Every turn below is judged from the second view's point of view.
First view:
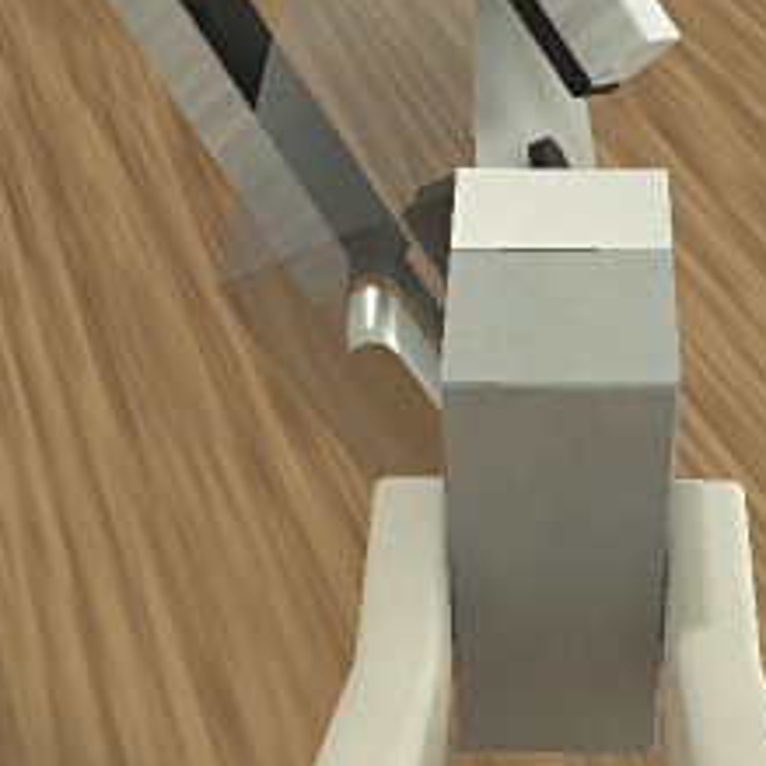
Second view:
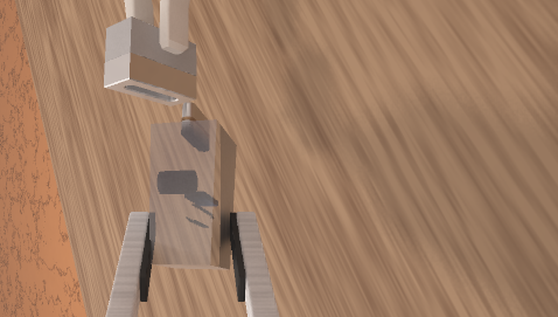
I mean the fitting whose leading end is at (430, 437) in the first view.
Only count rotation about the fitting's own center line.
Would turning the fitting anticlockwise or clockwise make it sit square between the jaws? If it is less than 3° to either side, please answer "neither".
clockwise
